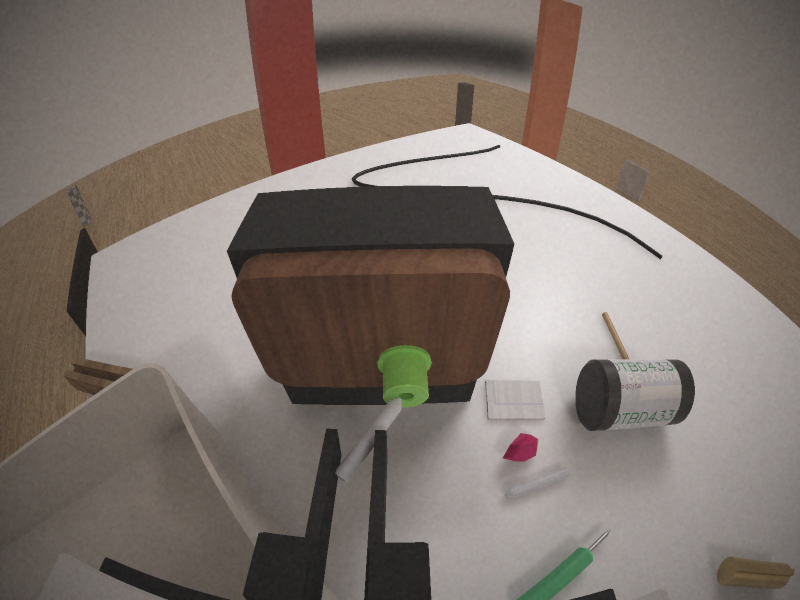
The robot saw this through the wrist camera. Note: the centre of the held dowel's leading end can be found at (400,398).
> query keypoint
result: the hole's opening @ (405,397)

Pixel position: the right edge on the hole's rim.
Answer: (413,397)
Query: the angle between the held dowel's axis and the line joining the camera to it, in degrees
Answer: 68 deg
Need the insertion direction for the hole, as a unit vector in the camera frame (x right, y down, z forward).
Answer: [-0.03, -0.71, 0.70]
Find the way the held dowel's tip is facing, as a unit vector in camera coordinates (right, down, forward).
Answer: [0.55, -0.62, 0.56]
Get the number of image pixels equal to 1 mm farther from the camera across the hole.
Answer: 1.3
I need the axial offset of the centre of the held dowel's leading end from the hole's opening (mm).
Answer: 1.6 mm
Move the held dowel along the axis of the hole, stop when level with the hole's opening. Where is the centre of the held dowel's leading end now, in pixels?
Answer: (399,395)
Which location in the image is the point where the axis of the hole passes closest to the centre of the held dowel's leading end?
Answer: (406,401)
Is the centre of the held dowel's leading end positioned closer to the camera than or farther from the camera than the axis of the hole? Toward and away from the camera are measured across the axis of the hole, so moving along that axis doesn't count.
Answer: Closer
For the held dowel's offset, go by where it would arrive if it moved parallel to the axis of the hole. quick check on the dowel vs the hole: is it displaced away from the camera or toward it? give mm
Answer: toward the camera, 1.9 mm
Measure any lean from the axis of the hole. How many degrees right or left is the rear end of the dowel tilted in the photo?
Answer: 35° left.
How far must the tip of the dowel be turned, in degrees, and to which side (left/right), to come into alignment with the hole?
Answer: 35 degrees, left
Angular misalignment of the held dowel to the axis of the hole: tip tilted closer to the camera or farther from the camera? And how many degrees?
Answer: Closer, 1 deg
